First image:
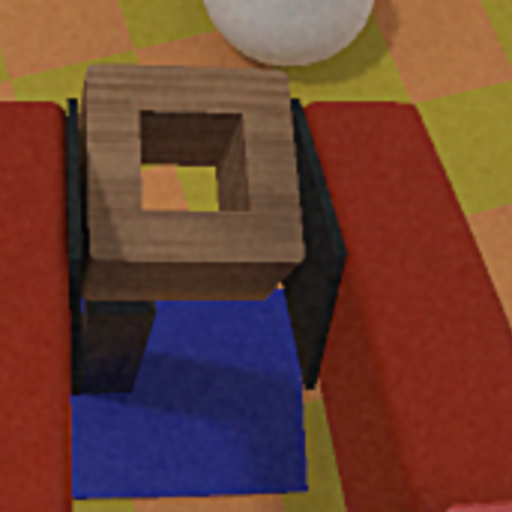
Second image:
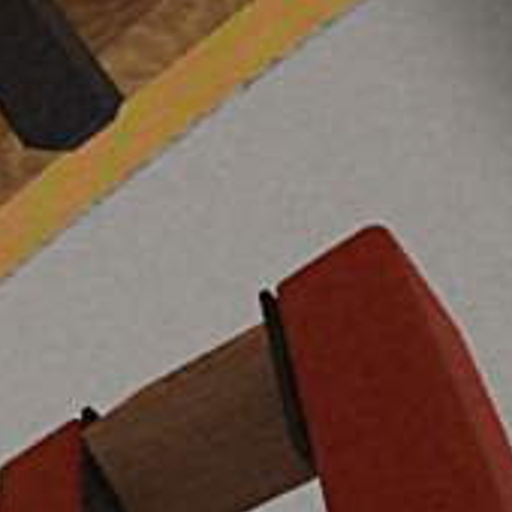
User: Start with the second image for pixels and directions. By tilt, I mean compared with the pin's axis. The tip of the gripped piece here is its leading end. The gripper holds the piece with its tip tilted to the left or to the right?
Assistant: The tip is tilted to the right.

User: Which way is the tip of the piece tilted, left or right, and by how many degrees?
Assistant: Right, 4 degrees

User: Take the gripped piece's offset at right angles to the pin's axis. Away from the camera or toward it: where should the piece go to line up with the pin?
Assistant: Toward it

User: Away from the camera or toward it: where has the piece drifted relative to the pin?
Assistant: Away from it

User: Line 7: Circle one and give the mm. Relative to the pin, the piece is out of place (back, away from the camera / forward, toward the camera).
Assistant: Back, away from the camera, 1 mm

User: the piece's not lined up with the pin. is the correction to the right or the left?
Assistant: to the right

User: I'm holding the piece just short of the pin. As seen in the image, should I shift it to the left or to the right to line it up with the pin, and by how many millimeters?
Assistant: To the right, 4 mm
